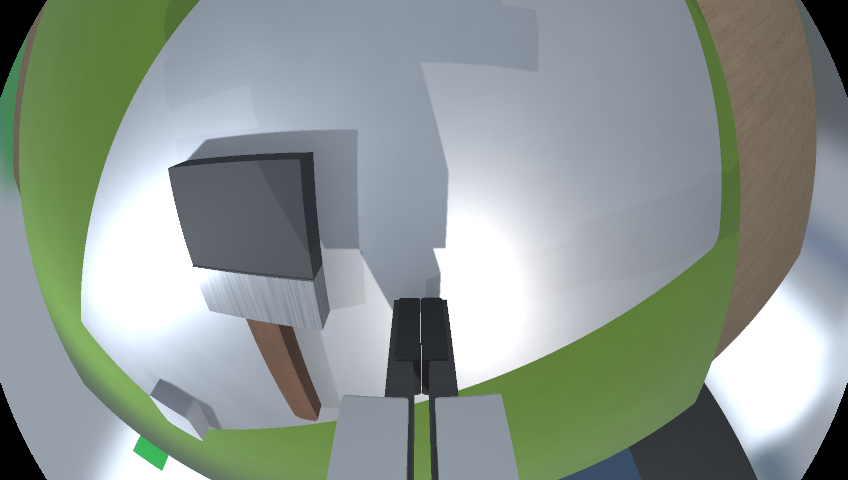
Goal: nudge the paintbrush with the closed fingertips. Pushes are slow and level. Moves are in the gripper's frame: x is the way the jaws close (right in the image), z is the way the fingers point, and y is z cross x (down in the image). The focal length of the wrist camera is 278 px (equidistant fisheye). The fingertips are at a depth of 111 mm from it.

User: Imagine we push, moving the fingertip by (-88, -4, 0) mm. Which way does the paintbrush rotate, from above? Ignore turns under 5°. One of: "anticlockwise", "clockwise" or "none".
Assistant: none

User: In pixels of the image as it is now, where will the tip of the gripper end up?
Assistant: (233, 301)

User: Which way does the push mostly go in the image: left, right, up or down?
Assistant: left
